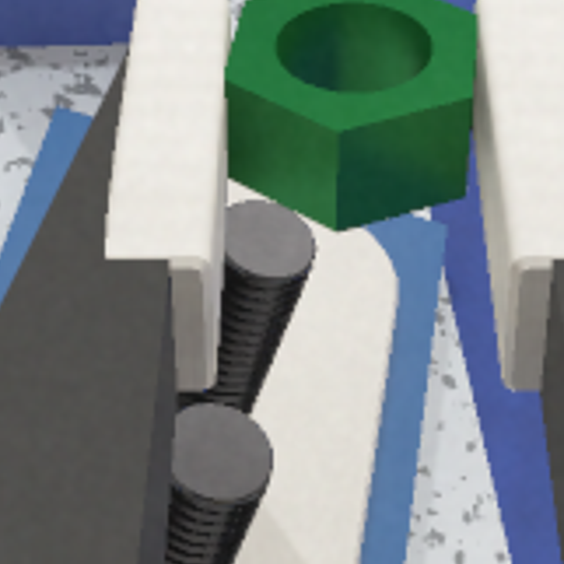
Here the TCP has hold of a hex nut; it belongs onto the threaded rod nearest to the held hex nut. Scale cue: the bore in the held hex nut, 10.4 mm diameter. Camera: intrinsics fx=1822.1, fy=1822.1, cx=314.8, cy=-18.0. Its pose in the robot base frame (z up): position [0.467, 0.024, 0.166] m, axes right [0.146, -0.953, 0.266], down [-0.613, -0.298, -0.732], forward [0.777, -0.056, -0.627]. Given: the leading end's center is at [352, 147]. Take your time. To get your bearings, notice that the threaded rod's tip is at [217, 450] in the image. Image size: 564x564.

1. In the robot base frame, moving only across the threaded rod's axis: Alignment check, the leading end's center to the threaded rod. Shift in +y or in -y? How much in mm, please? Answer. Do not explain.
+y, 0.7 mm

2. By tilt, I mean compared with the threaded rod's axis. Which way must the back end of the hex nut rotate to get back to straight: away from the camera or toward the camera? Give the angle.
Toward the camera, 3°

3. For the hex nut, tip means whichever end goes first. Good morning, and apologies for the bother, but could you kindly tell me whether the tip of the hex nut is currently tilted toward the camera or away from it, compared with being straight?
Toward

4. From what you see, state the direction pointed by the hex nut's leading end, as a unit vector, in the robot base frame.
[-0.09, -0.28, -0.96]

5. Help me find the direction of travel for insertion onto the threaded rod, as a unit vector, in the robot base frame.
[0.00, 0.00, -1.00]

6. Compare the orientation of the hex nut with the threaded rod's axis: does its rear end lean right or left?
Left
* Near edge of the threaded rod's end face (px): [198, 496]
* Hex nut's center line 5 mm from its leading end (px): [353, 88]
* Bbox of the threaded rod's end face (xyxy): [159, 400, 274, 502]
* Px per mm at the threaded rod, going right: 12.4
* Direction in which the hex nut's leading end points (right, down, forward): [0.00, 0.84, 0.55]
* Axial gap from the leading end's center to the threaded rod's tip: 36.9 mm
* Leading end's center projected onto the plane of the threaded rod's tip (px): [225, 455]
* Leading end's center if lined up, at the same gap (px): [342, 142]
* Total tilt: 17°
